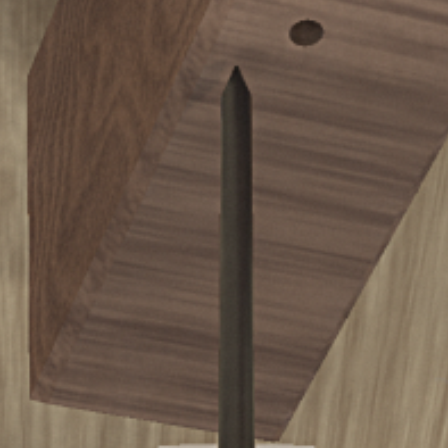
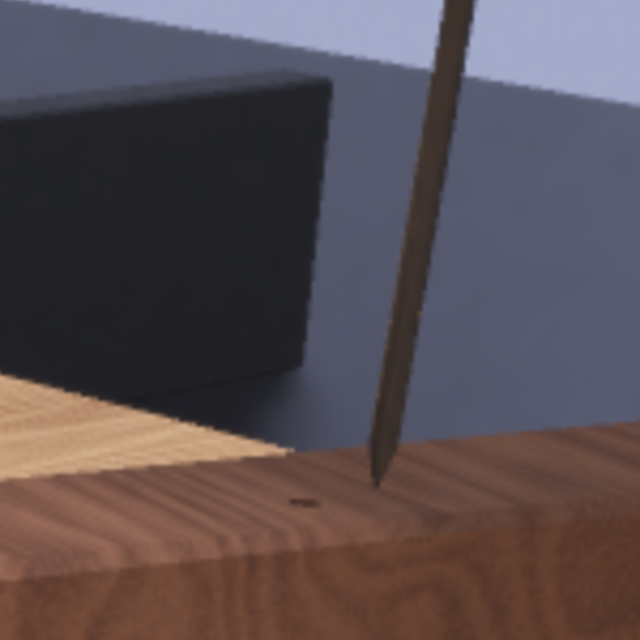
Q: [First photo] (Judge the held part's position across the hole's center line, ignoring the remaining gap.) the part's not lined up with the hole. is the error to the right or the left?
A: to the left
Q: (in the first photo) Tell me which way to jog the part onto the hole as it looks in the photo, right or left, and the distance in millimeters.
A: Right, 5.5 millimeters
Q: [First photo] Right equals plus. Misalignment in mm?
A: -5.5 mm
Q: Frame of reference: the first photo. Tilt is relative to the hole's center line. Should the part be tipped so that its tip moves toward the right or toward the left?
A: Its tip should move toward the left.
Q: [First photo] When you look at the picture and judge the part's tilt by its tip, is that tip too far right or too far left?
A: The tip is too far right.
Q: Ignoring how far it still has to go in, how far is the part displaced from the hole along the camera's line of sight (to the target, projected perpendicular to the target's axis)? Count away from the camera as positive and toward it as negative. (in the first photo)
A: +0.7 mm
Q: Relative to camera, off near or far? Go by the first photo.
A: Far
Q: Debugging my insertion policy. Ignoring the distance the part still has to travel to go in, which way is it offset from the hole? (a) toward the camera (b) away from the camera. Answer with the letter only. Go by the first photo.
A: b
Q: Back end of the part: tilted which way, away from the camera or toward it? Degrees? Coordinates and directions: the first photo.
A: Toward the camera, 2°
